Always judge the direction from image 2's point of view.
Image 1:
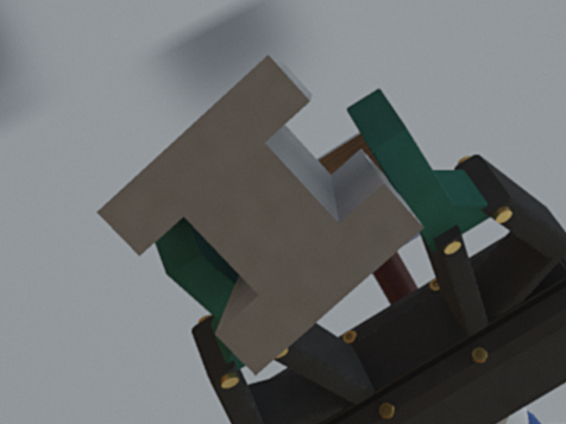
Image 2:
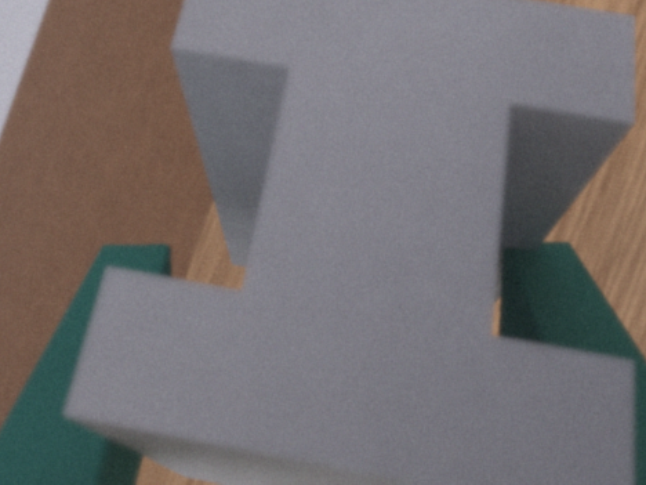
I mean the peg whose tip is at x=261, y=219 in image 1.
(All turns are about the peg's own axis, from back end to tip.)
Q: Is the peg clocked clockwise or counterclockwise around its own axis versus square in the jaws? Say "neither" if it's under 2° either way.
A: clockwise
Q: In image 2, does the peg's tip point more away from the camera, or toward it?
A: away
